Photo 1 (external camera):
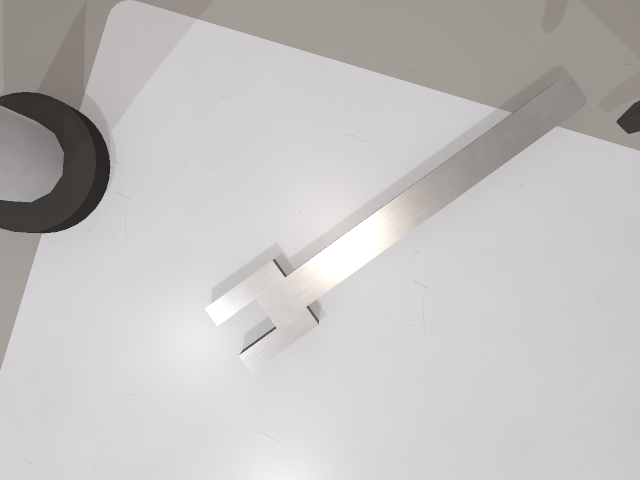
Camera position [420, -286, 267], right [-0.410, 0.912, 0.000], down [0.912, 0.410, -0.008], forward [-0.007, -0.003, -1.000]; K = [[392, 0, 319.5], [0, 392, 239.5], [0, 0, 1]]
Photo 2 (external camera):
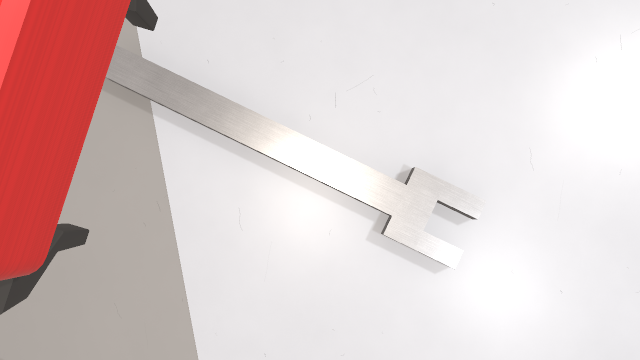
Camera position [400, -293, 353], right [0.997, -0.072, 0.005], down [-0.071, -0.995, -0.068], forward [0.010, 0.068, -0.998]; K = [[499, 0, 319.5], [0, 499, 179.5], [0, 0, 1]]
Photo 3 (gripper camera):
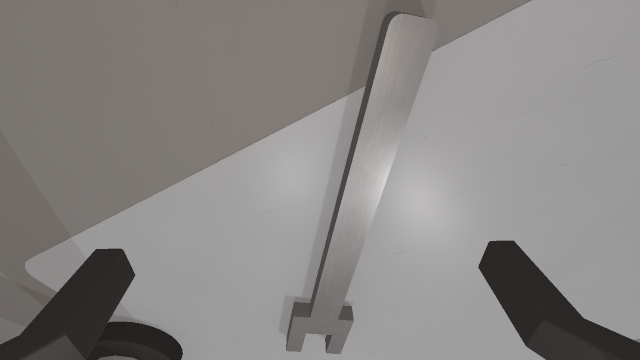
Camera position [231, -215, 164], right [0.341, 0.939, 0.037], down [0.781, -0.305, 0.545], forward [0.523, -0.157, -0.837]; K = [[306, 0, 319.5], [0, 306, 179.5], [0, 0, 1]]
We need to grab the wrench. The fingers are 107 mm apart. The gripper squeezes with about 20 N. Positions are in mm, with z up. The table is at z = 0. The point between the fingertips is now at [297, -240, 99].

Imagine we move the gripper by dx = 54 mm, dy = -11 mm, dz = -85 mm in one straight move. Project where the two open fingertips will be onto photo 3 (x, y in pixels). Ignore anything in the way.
[238, 218] and [406, 215]

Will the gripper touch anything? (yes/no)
no

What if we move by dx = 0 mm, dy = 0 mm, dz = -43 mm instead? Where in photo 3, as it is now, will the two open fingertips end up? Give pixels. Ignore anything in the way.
[180, 182] and [434, 179]

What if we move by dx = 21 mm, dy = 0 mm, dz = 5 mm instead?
[166, 317] and [494, 308]

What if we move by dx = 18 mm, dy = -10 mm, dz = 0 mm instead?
[141, 305] and [456, 297]

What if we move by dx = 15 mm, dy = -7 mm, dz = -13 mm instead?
[156, 266] and [448, 259]

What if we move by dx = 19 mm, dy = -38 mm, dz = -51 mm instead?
[141, 226] and [359, 222]

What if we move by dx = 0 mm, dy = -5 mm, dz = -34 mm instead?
[160, 198] and [431, 194]
